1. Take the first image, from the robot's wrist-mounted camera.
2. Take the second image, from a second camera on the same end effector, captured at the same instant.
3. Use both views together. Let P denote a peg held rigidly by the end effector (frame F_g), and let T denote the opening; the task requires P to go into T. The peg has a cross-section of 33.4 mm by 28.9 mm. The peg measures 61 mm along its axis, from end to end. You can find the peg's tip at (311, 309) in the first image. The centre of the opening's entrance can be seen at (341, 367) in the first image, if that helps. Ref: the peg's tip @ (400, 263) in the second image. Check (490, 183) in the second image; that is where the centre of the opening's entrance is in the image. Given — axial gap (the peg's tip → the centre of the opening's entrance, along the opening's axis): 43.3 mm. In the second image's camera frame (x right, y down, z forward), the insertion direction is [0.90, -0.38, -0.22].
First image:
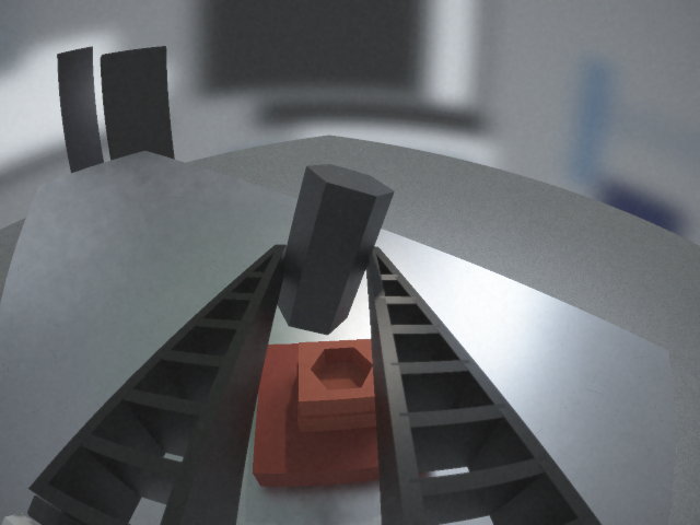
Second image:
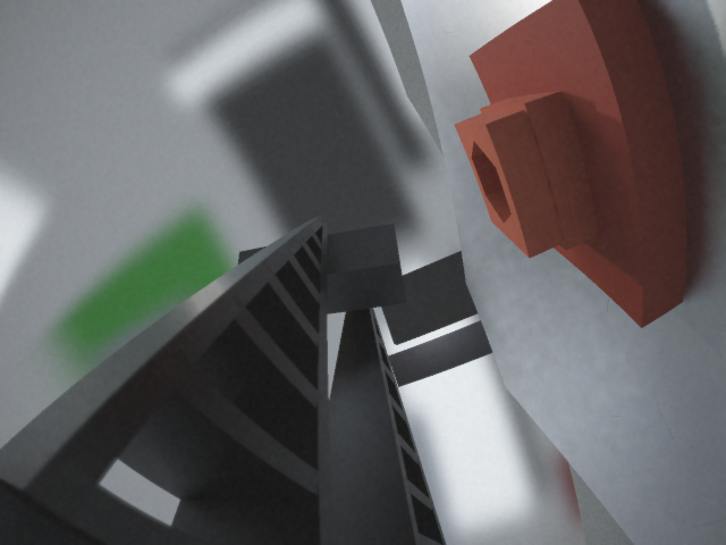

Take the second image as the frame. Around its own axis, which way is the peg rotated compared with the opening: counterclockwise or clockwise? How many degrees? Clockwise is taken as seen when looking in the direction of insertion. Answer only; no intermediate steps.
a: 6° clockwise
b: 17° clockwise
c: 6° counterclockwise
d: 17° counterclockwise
a
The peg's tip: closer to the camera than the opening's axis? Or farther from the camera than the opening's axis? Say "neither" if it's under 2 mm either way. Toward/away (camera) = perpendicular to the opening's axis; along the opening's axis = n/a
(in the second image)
farther
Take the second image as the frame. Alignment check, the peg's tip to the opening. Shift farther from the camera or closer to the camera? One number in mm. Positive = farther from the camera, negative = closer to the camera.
-2.7
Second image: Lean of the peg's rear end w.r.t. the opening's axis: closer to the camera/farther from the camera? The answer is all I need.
closer
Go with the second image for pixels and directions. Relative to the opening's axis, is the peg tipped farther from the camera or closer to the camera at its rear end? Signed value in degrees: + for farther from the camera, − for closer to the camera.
-5
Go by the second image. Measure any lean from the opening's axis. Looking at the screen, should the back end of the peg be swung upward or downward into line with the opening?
downward
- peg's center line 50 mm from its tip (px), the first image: (342, 206)
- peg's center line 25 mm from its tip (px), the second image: (336, 273)
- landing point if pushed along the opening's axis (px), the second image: (503, 218)
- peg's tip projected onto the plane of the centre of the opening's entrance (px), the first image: (315, 372)
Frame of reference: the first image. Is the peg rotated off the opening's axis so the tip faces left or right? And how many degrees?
left, 15°
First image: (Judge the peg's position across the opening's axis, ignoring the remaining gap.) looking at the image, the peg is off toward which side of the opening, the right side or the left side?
the left side
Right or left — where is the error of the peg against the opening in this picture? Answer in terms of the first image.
Left
